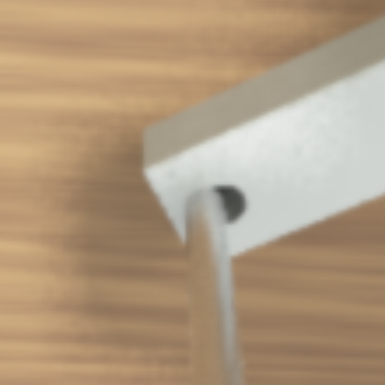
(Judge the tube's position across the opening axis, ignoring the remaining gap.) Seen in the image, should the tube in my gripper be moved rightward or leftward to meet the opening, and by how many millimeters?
Rightward, 4.5 mm
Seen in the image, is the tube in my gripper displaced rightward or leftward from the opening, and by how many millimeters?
Leftward, 4.5 mm
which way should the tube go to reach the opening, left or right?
right
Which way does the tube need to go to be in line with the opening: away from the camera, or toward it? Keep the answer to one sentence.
It needs to go away from the camera.
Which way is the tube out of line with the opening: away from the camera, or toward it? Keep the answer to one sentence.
It is out of line toward the camera.
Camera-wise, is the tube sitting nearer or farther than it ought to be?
nearer
